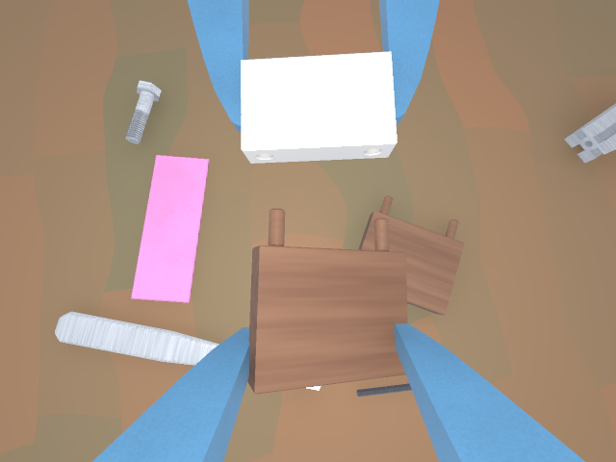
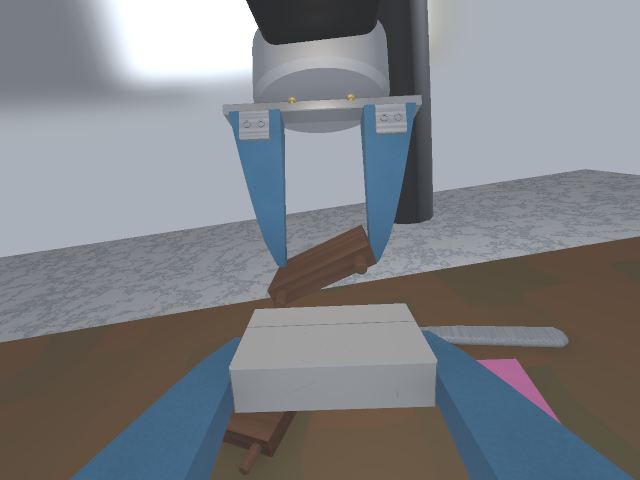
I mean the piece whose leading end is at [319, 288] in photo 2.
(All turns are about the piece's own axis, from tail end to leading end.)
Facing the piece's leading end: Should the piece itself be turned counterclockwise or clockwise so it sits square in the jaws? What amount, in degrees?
24° clockwise
